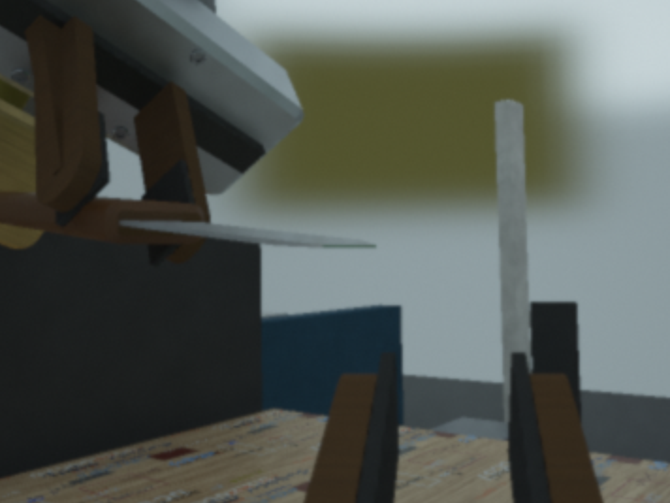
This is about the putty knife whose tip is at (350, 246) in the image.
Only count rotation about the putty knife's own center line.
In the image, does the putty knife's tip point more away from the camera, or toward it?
Toward
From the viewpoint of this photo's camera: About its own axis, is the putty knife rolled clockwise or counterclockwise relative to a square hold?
Counterclockwise
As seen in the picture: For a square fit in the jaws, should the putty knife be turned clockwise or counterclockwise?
Clockwise
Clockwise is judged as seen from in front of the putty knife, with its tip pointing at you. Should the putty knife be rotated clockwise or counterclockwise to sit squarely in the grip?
Clockwise
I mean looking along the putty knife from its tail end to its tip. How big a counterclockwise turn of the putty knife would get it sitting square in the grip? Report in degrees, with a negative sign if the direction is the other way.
23.3
